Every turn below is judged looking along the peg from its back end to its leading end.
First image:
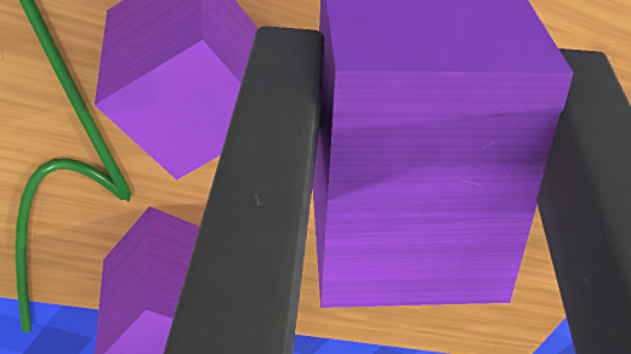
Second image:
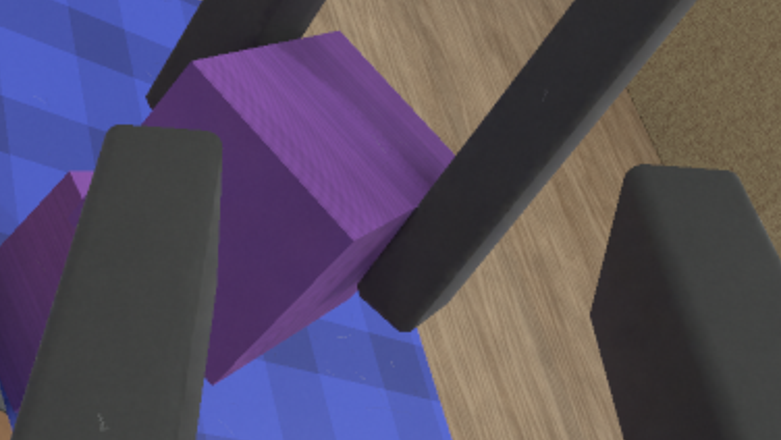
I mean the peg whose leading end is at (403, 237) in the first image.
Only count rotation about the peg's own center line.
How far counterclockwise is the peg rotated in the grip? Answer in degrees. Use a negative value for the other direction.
6.9
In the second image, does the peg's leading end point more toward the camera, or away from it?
toward
